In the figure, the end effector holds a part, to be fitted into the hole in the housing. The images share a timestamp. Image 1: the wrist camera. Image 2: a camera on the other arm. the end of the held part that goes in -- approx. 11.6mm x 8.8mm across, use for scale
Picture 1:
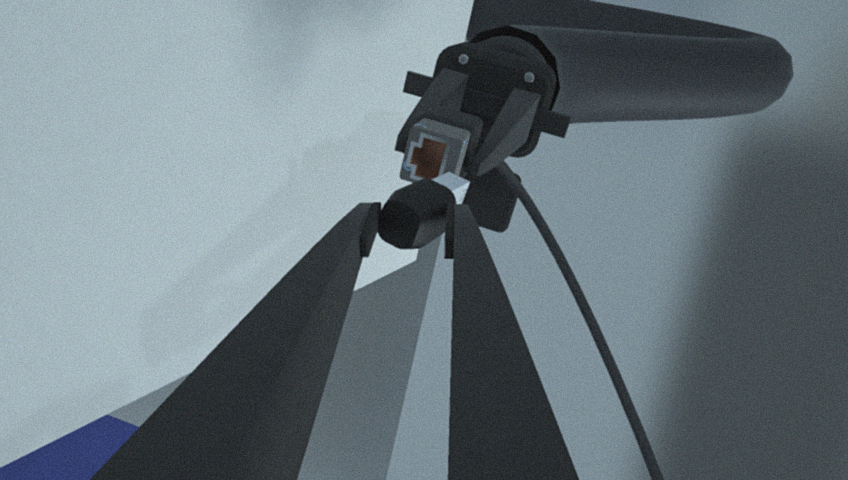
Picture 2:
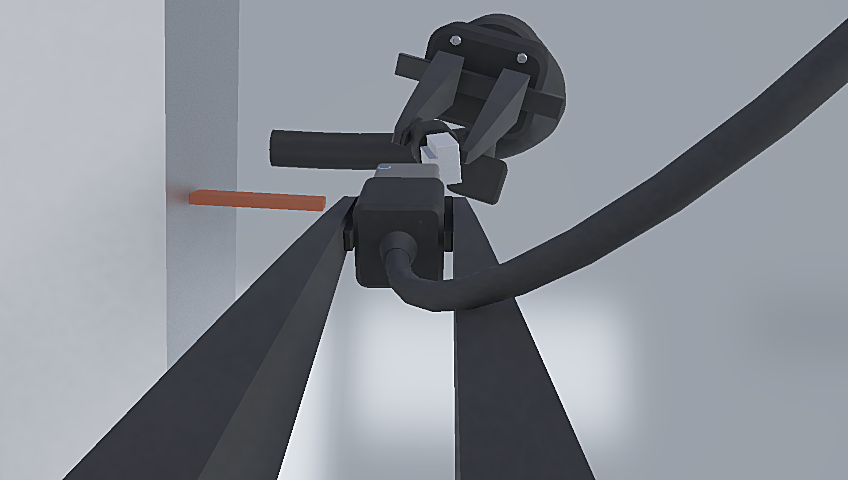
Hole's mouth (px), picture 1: [430, 160]
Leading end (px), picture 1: [452, 195]
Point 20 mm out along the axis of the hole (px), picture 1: [415, 175]
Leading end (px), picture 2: [449, 165]
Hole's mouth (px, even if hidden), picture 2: [408, 194]
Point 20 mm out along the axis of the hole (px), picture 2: [412, 172]
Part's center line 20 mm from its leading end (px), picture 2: [435, 147]
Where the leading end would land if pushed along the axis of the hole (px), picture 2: [449, 180]
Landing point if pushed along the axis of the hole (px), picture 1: [461, 182]
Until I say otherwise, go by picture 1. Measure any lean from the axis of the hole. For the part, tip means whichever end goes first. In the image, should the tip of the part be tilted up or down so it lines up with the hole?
up
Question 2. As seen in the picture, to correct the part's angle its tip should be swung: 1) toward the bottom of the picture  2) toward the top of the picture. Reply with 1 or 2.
2
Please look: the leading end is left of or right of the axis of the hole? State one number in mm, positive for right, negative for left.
9.5
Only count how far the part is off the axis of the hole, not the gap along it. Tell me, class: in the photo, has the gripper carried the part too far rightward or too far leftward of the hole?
It has carried it too far rightward.
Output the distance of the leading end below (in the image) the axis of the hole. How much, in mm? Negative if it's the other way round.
6.3
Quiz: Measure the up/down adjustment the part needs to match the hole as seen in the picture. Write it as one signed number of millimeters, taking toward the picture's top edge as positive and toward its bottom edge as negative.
+6.3 mm
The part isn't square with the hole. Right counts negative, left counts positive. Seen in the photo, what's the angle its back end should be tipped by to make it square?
-12°
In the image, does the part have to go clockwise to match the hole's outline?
No.
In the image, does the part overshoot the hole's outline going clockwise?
Yes.
